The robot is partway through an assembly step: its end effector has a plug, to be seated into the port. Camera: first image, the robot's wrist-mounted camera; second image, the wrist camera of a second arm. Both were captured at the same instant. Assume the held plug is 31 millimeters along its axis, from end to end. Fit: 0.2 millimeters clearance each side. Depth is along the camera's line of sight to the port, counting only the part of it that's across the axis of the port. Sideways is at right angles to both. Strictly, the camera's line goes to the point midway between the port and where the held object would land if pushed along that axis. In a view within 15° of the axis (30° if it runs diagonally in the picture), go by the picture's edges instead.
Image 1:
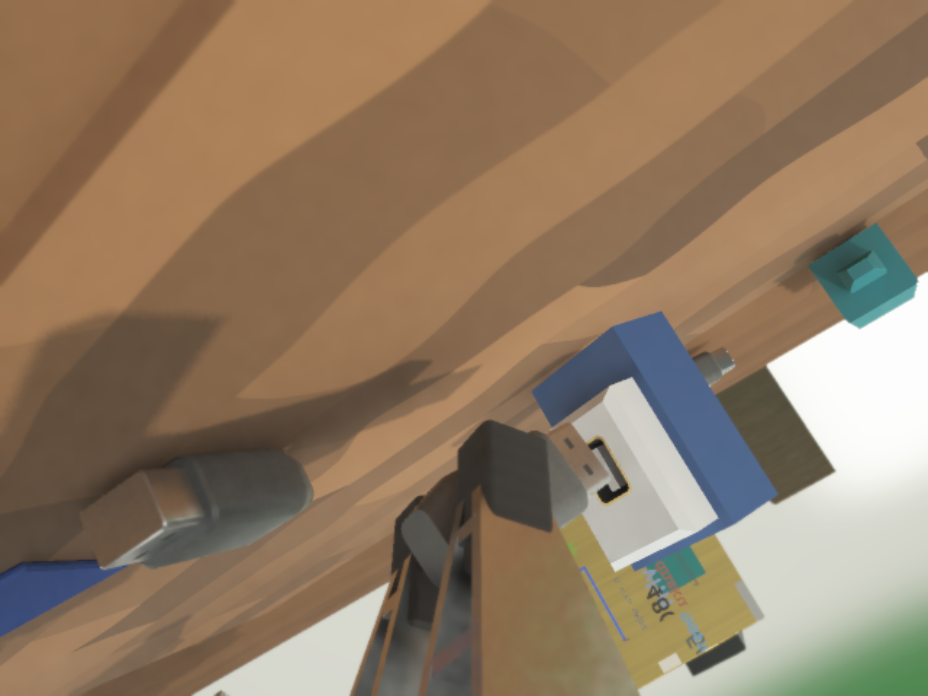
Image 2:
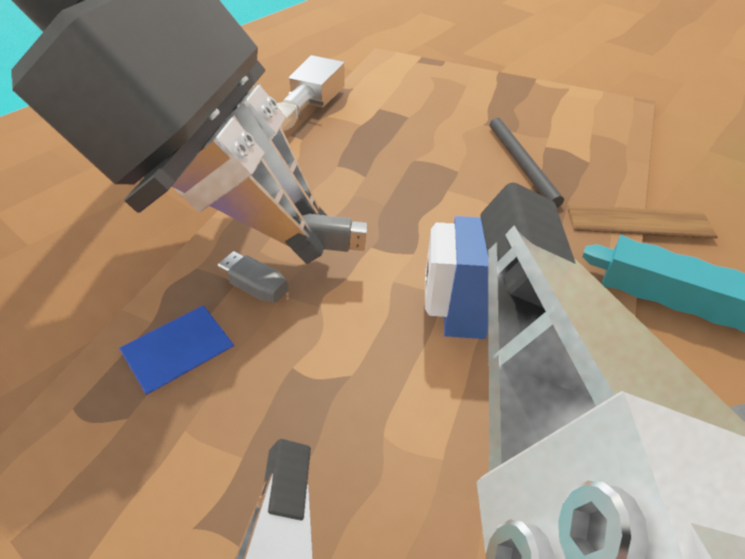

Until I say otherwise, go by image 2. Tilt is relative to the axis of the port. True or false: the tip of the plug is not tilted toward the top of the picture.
True
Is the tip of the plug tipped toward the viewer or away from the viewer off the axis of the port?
away
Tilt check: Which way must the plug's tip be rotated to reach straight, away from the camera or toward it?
The tip must be rotated 3° toward the camera.
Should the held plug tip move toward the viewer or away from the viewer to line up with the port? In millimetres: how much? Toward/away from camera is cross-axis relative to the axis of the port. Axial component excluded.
toward, 16 mm
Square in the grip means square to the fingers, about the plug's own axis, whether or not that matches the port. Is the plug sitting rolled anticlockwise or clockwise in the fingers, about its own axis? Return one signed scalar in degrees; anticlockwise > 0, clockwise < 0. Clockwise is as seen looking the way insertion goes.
-2
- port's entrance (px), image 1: [602, 470]
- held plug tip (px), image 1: [577, 460]
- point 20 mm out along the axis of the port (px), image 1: [530, 506]
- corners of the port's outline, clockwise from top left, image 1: [574, 453], [600, 436], [631, 489], [603, 505]
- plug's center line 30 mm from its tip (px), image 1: [434, 546]
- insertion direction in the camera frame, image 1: [0.71, -0.20, 0.67]
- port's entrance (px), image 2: [427, 272]
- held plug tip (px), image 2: [366, 237]
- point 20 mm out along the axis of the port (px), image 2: [377, 269]
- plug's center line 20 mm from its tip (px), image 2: [319, 232]
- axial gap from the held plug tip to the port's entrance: 26 mm
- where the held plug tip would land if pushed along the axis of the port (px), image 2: [427, 240]
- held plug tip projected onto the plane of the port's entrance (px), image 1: [673, 415]
